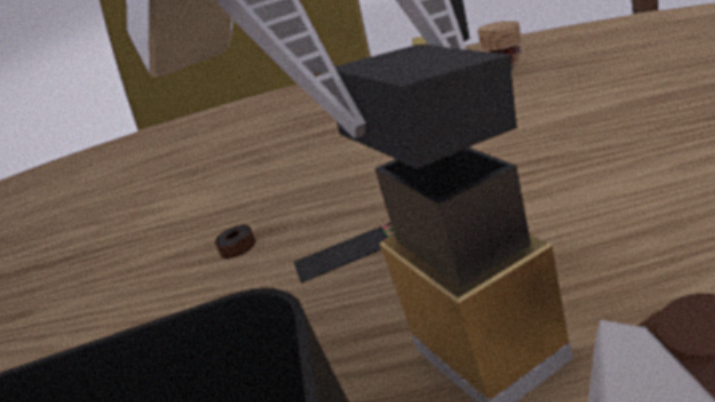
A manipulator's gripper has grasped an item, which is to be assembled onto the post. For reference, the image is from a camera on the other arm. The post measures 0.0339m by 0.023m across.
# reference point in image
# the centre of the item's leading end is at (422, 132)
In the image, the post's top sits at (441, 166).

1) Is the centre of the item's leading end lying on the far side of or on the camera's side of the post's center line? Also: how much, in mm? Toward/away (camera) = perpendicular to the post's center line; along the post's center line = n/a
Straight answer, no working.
Far side, 4.2 mm

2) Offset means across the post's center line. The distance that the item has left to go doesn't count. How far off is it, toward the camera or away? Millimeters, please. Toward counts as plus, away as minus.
-4.2 mm

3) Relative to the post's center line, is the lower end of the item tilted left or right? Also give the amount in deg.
Left, 4°

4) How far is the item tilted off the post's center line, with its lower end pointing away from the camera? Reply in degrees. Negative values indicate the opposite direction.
-2

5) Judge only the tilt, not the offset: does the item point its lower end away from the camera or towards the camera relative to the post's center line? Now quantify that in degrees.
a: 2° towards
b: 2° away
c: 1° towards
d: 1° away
a

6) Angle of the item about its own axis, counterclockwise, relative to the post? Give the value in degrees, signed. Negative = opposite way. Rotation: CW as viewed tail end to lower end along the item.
+3

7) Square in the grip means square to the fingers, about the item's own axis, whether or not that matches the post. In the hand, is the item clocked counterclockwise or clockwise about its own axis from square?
Counterclockwise

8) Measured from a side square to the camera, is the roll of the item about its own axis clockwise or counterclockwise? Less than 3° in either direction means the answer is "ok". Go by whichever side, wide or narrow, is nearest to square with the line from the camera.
Counterclockwise
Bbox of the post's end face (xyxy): [374, 137, 516, 204]
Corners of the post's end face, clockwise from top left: (374, 168), (443, 137), (516, 165), (438, 204)
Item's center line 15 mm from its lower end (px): (413, 75)
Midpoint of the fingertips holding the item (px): (417, 107)
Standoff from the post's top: 8.7 mm
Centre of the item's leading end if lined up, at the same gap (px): (433, 135)
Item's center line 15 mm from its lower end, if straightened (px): (410, 76)
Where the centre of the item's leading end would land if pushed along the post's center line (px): (430, 162)
